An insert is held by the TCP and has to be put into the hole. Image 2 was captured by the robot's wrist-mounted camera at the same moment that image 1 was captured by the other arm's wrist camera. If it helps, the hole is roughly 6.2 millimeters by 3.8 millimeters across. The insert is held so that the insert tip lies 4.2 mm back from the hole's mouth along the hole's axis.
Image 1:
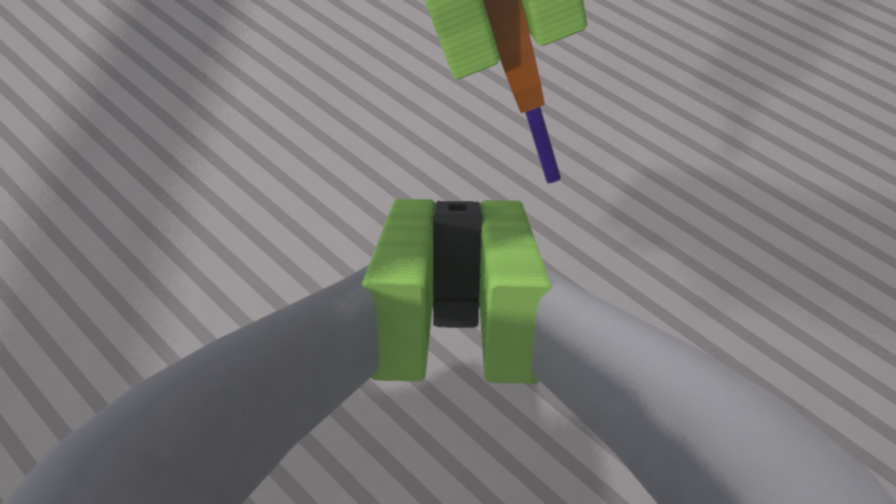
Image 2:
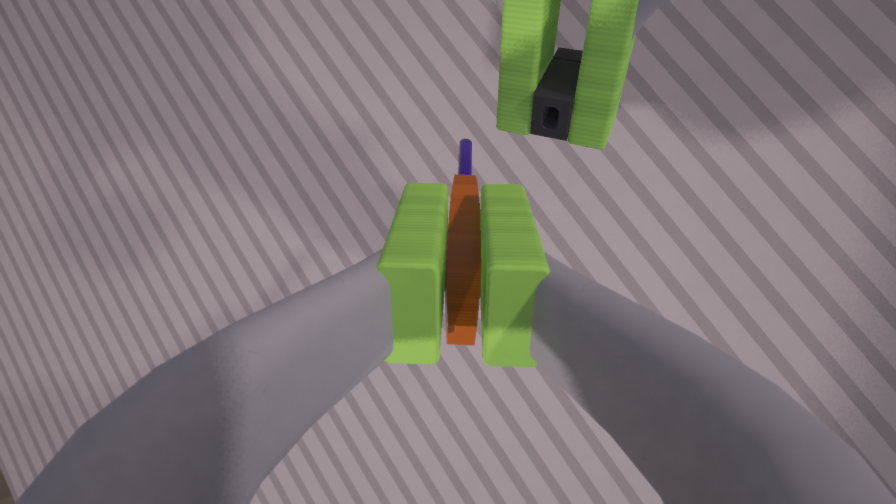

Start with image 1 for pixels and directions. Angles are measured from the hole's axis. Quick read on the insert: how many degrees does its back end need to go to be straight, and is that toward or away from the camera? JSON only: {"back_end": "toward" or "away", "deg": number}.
{"back_end": "away", "deg": 7}

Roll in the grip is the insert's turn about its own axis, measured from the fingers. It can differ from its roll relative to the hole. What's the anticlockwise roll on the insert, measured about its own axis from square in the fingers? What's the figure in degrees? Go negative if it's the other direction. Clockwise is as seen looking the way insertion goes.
-3

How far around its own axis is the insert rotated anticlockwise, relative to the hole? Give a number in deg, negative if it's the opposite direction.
-5

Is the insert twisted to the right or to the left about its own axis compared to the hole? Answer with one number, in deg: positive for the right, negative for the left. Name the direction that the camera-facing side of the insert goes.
-5

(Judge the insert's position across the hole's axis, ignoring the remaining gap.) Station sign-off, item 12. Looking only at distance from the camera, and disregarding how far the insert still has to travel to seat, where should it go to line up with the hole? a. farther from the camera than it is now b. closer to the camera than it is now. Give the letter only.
b

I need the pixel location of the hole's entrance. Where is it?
(457, 207)

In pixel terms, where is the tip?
(553, 178)

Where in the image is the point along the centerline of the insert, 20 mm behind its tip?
(527, 90)

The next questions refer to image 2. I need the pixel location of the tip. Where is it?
(465, 147)

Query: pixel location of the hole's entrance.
(550, 118)

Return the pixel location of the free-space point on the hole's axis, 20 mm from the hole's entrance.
(526, 168)

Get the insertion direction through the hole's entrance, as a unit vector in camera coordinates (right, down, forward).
[0.39, -0.71, 0.59]

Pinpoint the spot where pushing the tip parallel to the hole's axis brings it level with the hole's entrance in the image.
(470, 138)

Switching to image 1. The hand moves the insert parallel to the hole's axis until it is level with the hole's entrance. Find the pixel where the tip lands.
(551, 197)

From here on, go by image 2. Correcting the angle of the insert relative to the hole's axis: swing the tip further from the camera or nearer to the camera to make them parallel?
Nearer

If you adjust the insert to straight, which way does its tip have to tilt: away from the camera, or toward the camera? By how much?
Toward the camera, 13 degrees
